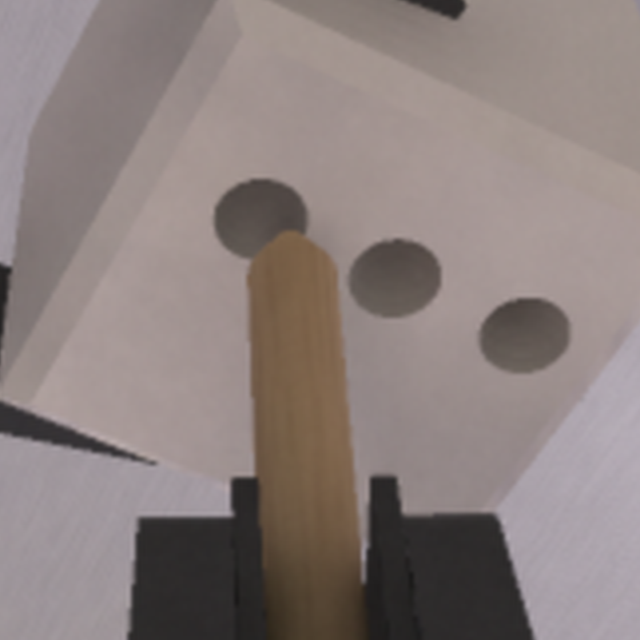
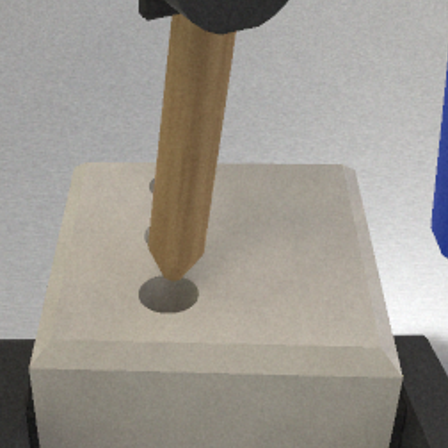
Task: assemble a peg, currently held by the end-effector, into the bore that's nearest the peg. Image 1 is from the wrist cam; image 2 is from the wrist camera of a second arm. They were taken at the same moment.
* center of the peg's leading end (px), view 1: (290, 242)

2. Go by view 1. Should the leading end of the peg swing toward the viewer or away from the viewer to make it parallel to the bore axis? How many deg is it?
7° away

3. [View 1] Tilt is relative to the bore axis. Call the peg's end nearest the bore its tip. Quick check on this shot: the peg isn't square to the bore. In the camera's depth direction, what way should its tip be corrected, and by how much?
Away from the camera, 7°
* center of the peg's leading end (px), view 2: (172, 275)
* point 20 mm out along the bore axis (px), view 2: (166, 95)
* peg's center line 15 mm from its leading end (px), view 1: (301, 418)
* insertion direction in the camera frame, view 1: [0.03, -0.57, 0.82]
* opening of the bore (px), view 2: (168, 293)
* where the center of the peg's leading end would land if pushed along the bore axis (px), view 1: (289, 238)
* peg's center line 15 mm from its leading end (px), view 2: (190, 128)

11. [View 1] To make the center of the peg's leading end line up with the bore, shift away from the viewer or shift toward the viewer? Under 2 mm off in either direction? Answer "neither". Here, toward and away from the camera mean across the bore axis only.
neither

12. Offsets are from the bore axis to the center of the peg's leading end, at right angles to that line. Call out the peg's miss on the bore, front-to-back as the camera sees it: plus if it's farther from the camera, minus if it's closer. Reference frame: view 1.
+1.4 mm
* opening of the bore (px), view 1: (260, 220)
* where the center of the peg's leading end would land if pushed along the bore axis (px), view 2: (172, 279)
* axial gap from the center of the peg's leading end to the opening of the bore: 0.5 mm
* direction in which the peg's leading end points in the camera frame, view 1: [0.02, -0.66, 0.75]
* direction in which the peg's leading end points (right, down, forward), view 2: [-0.08, 0.82, 0.57]
